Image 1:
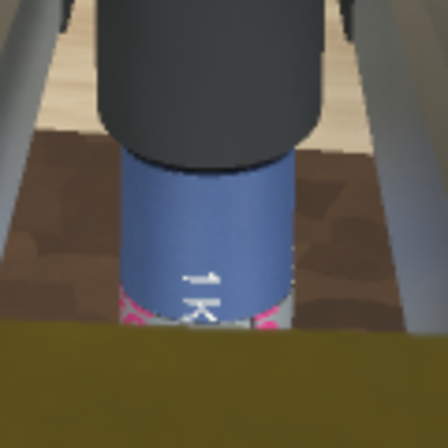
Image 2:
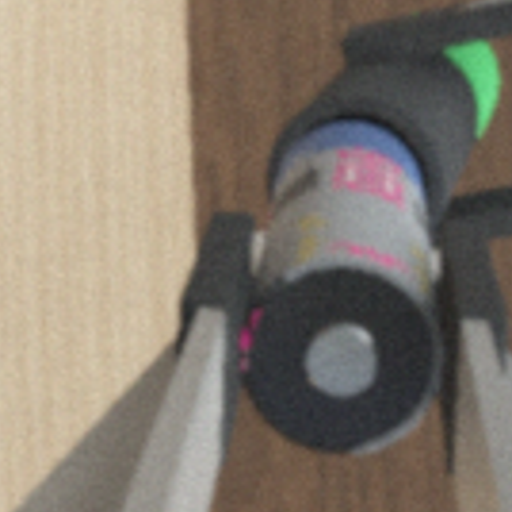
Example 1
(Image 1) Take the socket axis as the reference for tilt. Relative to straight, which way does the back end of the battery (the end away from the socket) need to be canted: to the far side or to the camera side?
Far side
